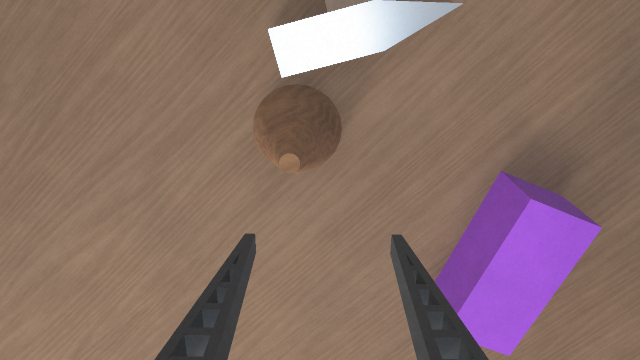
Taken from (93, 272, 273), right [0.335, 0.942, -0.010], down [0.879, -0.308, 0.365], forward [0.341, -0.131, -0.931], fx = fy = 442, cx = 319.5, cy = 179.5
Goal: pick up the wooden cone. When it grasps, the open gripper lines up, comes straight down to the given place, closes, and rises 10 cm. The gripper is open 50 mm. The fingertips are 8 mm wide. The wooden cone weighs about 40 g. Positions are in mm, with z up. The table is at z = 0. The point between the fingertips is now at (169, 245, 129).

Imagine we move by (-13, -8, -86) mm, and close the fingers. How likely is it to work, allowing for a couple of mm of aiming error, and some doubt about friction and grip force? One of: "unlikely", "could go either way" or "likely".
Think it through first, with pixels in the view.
Open fingertips: (255, 148) and (347, 148)
Their height above the table: 43 mm
Way in: clear.
The fingers overlap it by 23 mm from their tips.
Width at the pads: 26 mm
Once gripped, the pads press on it about 20° from head-on.
Weight: about 40 g
Center of mass: (295, 137), 1 mm horizontally from the middle of where it's gripped
The pads can hold that.
Answer: likely
